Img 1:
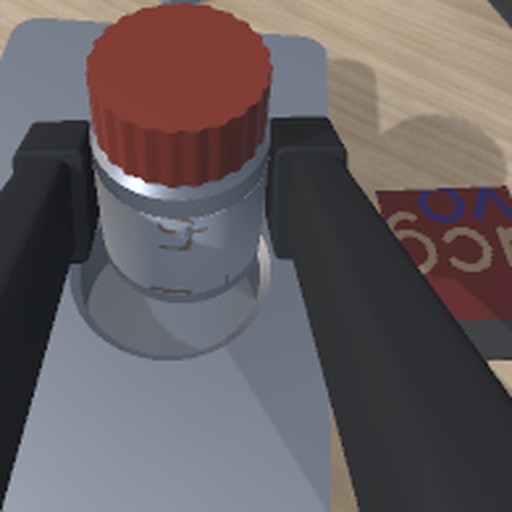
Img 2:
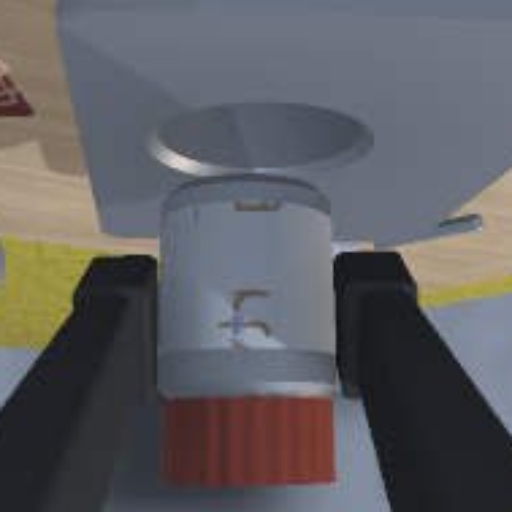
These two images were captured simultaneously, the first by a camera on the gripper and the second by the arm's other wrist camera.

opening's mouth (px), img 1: (169, 265)
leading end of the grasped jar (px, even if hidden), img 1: (182, 239)
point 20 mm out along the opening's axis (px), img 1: (167, 203)
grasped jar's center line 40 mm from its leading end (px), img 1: (179, 88)
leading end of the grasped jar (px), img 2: (245, 195)
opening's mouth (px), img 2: (260, 146)
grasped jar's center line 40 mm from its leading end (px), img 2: (247, 445)
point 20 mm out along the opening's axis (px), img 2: (261, 262)
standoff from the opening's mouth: 8.7 mm
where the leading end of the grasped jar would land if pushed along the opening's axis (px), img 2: (245, 146)
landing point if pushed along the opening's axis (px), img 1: (182, 265)

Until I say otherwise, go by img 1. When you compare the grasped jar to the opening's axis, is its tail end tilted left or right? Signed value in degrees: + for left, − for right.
0
